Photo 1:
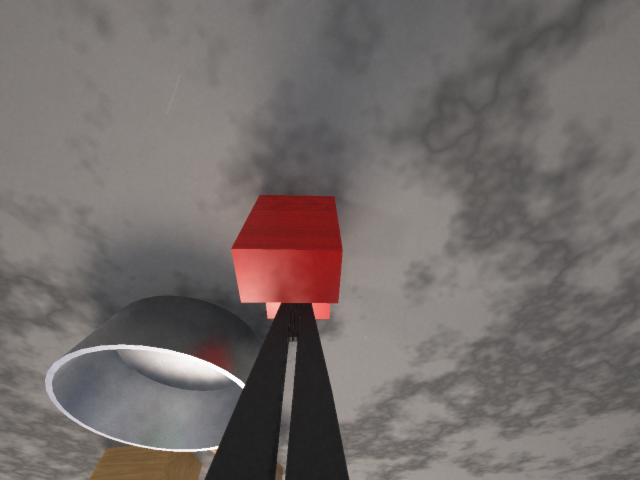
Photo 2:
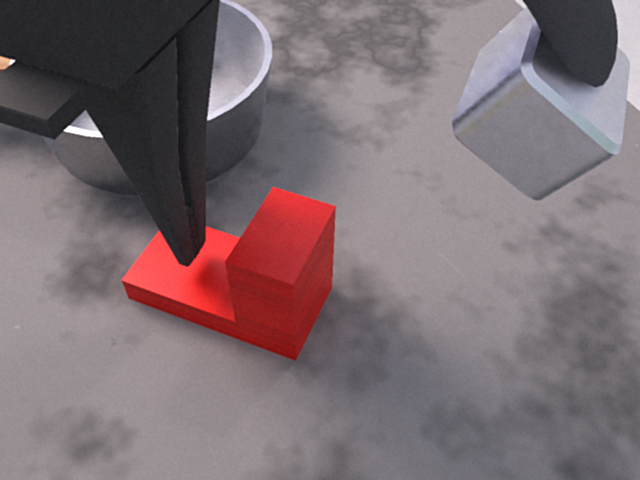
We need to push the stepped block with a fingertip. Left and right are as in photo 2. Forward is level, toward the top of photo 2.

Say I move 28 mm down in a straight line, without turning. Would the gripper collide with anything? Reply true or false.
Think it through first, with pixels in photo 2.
Path of the gripper's tip: (193, 254) to (201, 292)
Height above the table: 19 mm to -9 mm
After 6 mm, a finger hits the stepped block at (189, 264).
Answer: true
